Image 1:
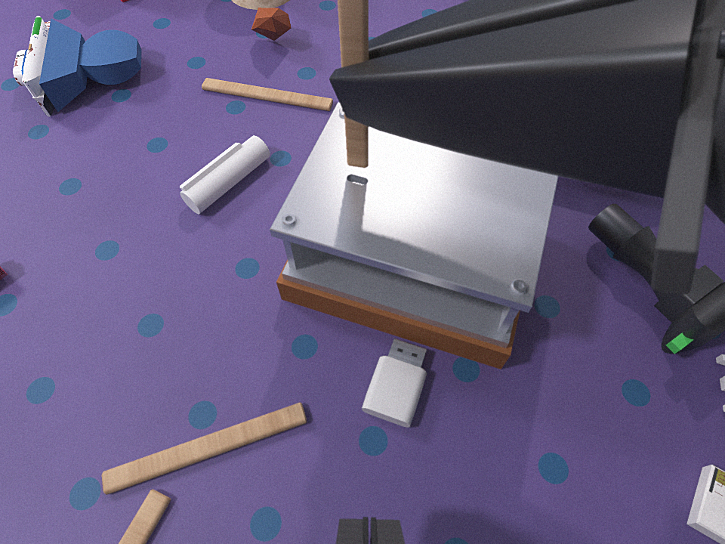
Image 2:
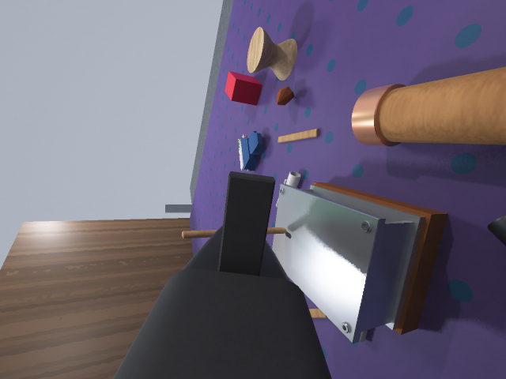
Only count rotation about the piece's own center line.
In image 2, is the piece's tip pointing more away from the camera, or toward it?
away

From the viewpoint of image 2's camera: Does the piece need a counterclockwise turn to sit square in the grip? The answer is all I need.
no

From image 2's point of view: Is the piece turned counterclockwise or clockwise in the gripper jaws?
counterclockwise

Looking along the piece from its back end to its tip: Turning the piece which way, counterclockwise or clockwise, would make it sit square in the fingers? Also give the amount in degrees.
clockwise, 12 deg
